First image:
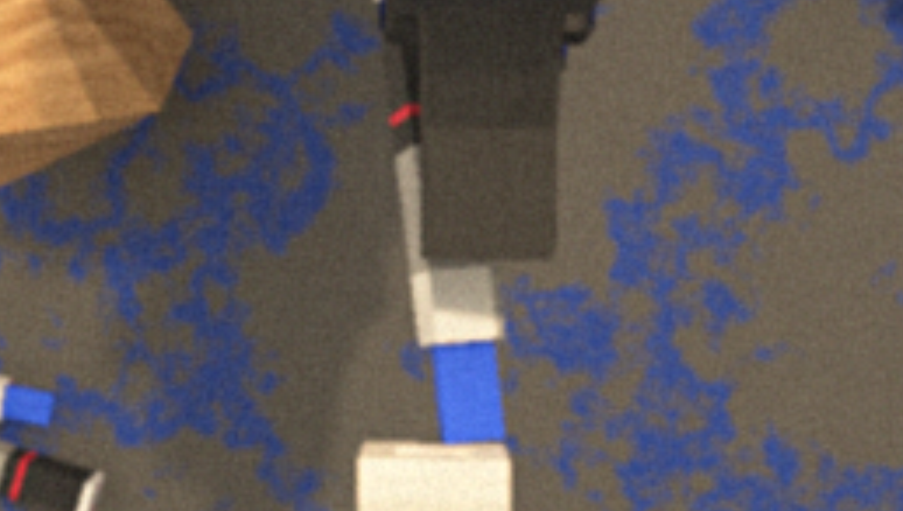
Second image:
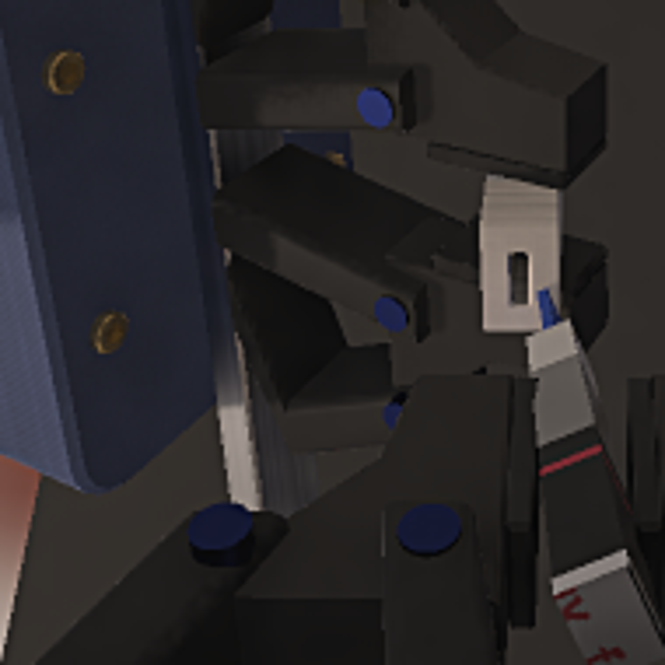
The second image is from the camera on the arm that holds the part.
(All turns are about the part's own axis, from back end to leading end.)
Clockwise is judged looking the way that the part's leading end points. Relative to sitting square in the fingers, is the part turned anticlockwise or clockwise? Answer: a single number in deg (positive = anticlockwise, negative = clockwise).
21
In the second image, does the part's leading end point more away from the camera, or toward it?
away
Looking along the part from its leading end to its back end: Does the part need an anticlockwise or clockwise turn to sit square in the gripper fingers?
anticlockwise
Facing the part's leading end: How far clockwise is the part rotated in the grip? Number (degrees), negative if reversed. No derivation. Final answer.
21
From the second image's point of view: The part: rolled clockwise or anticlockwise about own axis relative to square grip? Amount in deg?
anticlockwise, 21°
